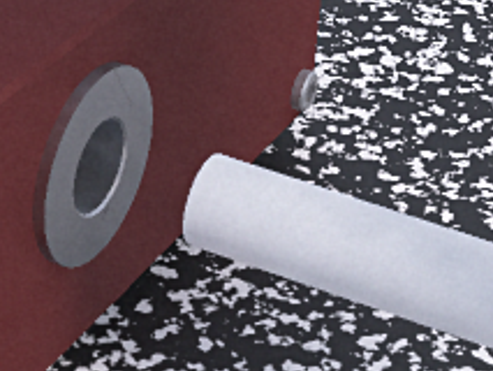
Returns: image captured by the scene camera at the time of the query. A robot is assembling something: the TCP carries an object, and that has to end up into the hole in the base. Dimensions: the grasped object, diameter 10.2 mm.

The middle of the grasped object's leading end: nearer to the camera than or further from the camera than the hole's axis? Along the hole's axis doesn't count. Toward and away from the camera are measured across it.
Nearer

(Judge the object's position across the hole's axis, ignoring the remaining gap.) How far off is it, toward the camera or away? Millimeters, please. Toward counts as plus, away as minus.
+5.1 mm

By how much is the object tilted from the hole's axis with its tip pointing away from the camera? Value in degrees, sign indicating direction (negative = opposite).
-2

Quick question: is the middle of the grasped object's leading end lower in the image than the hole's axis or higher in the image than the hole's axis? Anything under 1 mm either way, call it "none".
none
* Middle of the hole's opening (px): [100, 167]
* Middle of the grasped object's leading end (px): [204, 199]
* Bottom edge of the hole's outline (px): [84, 214]
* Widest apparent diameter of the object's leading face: 96 px
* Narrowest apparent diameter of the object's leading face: 32 px
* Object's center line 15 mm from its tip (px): [334, 242]
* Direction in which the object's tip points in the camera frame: [-0.91, -0.29, 0.30]
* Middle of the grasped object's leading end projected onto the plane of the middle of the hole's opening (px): [83, 158]
